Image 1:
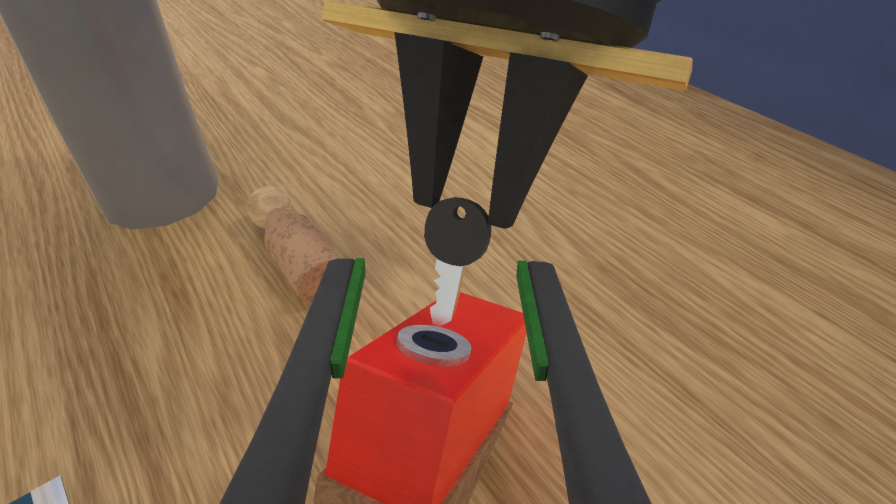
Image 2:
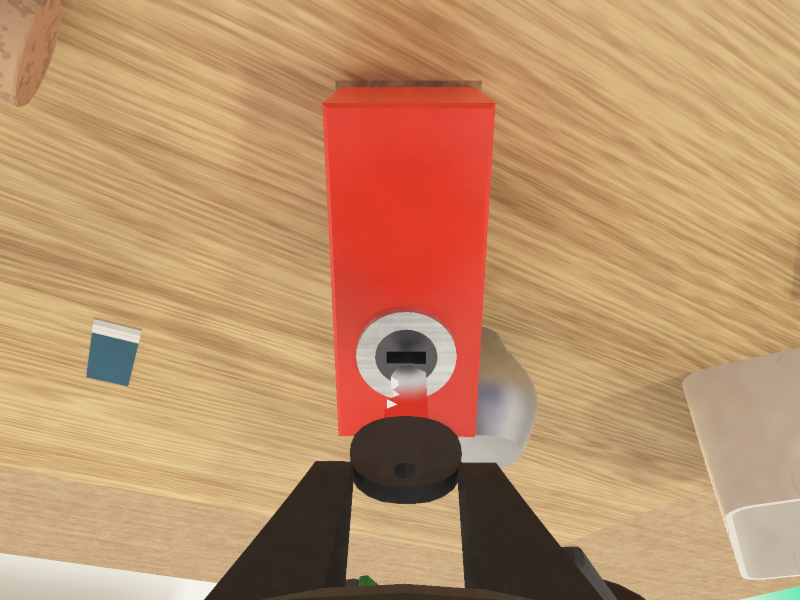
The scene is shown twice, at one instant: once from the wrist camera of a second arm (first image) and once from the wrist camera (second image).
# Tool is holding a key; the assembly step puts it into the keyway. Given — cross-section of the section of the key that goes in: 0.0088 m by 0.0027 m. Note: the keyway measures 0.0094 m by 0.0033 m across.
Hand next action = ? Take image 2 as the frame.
It's lined up and straight, so guide it straight in.

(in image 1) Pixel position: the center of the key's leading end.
[438, 323]

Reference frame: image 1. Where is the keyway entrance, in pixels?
[434, 341]

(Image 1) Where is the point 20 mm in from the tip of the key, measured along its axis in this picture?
[450, 264]

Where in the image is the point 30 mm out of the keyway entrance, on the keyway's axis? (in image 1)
[453, 252]

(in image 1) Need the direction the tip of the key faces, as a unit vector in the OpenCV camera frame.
[-0.19, 0.94, 0.28]

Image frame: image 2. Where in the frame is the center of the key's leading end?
[406, 370]

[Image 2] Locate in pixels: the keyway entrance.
[406, 357]

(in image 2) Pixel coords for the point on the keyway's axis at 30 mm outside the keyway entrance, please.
[405, 434]

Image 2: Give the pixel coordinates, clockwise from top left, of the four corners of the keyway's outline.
[386, 351], [426, 351], [425, 363], [386, 363]

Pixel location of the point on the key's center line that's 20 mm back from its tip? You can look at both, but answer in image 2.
[405, 422]

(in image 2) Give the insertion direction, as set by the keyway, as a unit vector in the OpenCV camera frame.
[0.01, -0.40, 0.91]

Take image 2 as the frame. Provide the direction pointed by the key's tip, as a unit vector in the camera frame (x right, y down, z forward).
[0.01, -0.40, 0.91]

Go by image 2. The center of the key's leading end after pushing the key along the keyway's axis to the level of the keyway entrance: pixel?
[406, 357]

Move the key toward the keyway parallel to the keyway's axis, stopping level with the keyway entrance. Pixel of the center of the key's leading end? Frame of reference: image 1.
[434, 341]
